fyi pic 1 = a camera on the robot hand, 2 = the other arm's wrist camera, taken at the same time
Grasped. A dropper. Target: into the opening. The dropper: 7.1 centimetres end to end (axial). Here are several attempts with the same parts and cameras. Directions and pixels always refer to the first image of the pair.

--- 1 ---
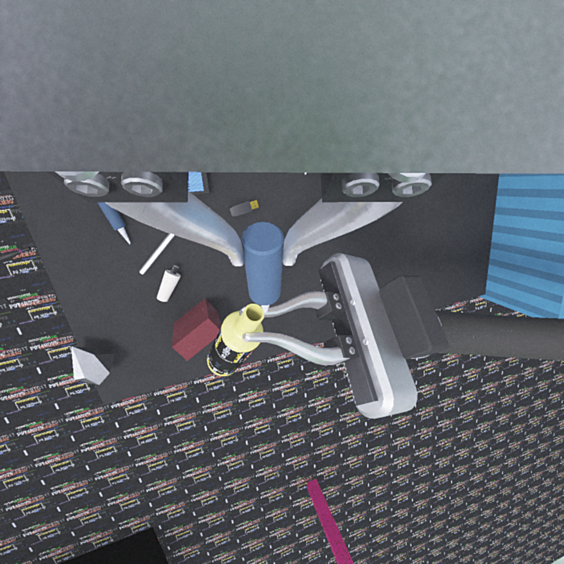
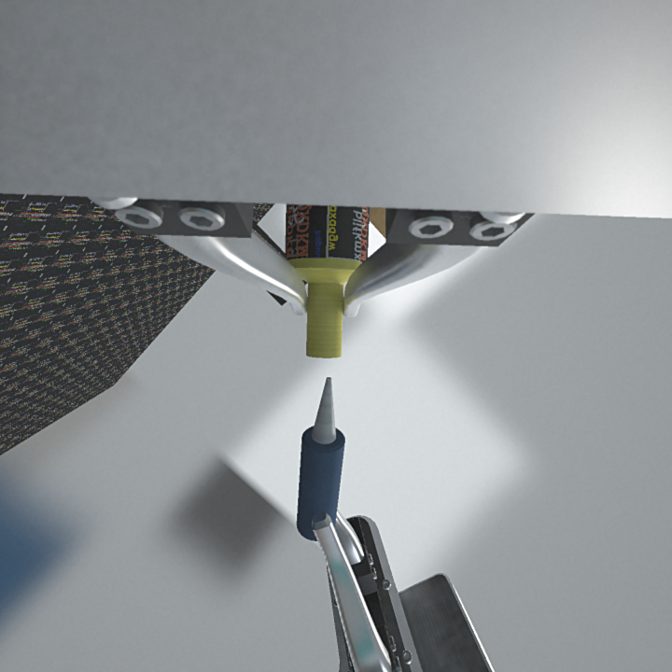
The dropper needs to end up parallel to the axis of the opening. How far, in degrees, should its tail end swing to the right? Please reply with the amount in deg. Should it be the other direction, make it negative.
18
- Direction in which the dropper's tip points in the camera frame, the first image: [-0.03, 0.50, 0.87]
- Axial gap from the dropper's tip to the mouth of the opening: 0.007 m

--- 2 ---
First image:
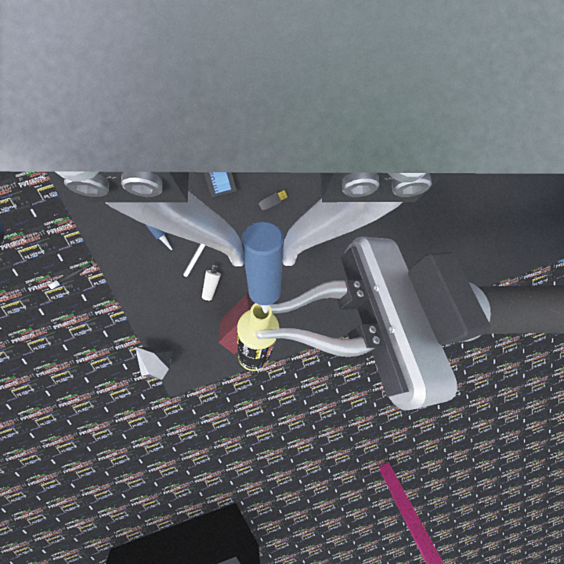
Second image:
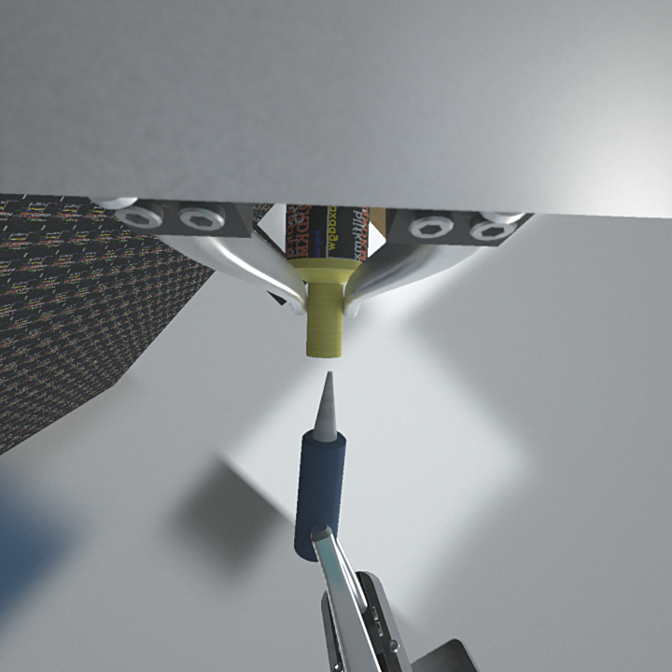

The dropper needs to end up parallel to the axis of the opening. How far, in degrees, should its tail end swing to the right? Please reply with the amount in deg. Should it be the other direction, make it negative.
6
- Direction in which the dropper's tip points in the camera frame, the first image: [-0.03, 0.50, 0.87]
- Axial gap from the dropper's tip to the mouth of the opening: 0.005 m

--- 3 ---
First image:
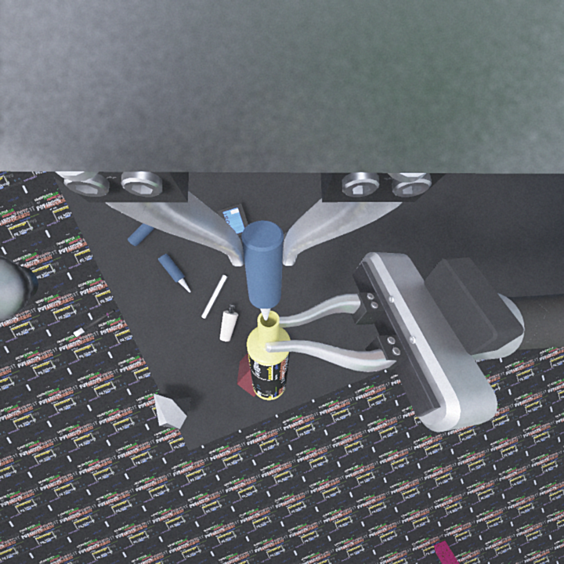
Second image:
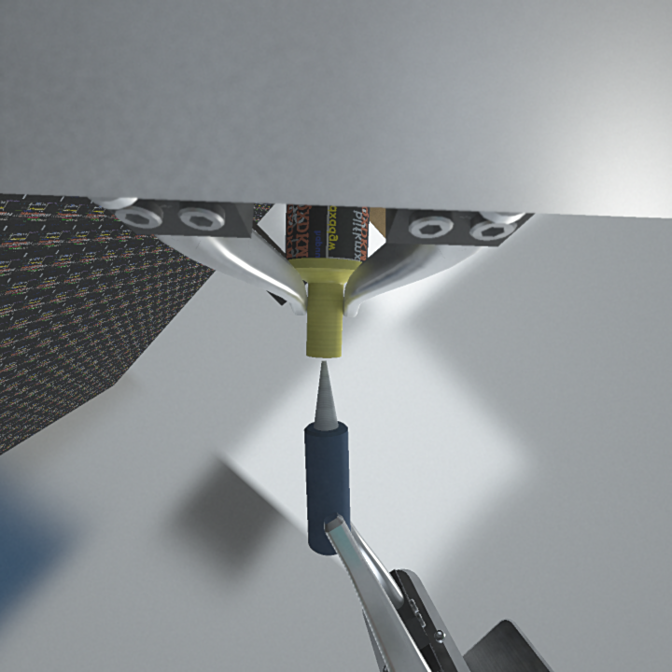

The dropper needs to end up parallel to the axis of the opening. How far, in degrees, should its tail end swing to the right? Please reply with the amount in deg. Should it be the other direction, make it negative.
0
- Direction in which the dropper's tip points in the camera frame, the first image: [-0.03, 0.57, 0.82]
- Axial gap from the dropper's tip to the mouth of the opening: 0.002 m

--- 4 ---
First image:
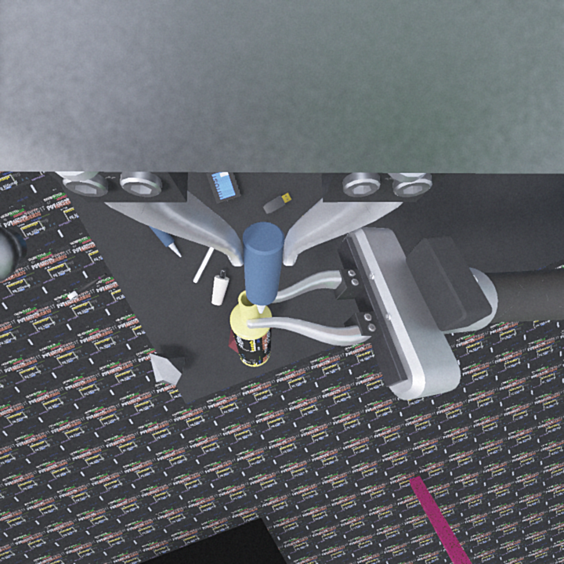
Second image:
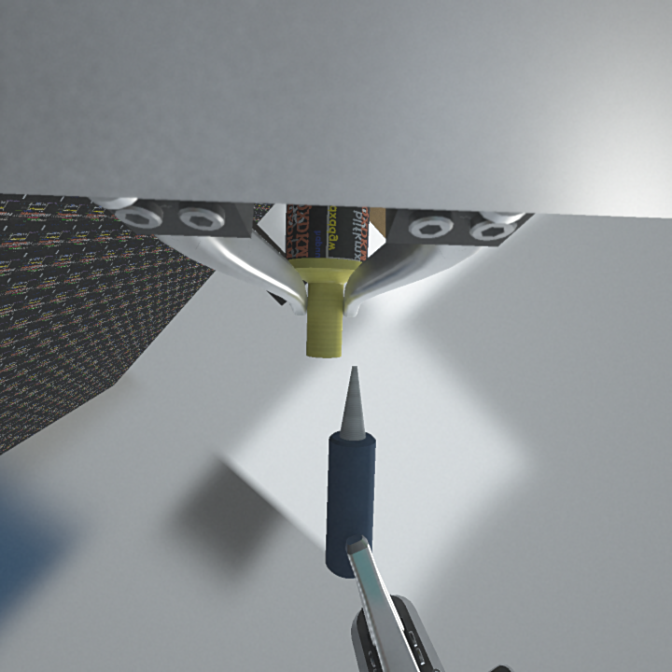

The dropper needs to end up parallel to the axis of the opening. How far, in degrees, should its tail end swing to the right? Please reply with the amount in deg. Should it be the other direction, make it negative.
-2
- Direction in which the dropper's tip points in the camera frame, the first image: [-0.08, 0.50, 0.86]
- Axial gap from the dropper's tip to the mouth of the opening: 0.003 m

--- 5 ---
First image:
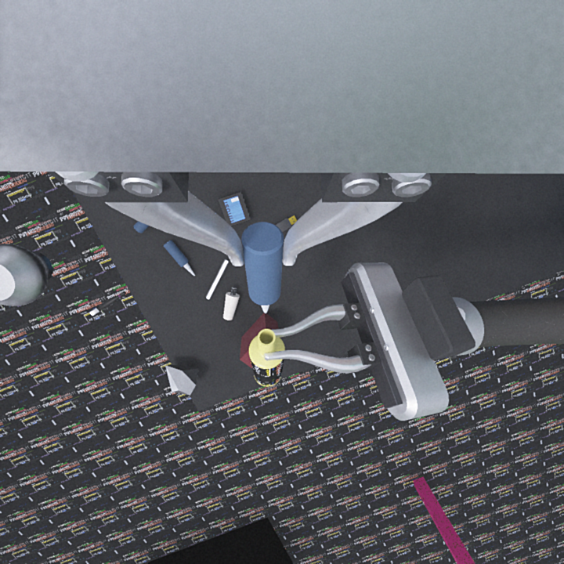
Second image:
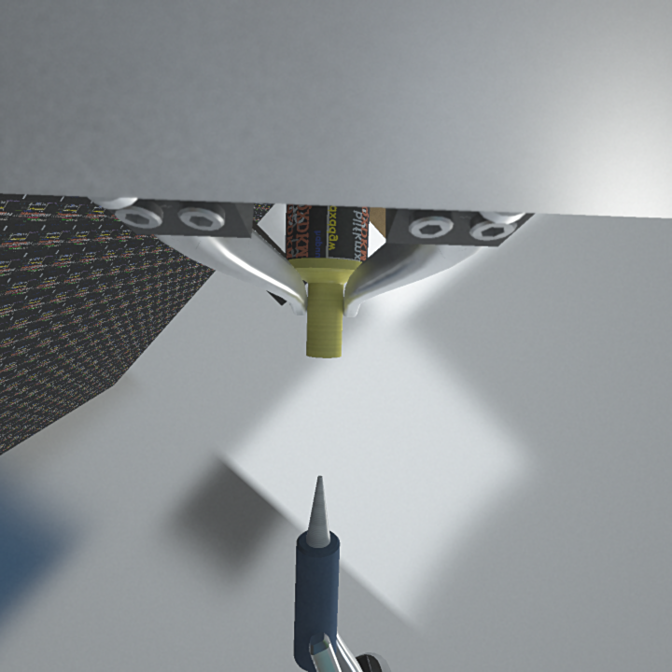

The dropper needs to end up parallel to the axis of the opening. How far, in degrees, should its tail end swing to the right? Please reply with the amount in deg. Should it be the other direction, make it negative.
0
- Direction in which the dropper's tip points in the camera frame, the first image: [-0.03, 0.50, 0.87]
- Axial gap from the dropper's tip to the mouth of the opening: 0.045 m

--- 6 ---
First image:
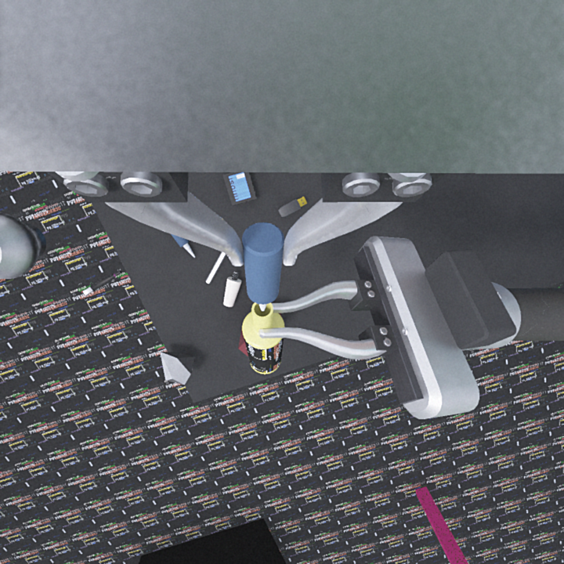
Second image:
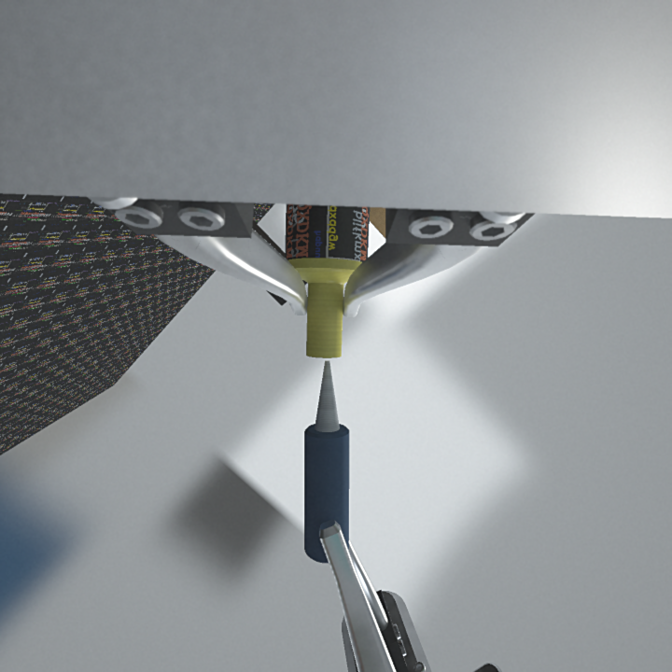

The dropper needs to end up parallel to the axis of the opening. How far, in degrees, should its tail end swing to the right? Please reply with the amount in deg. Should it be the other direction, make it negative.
-1
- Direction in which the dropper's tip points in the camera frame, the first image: [-0.06, 0.48, 0.88]
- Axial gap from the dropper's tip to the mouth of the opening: 0.002 m
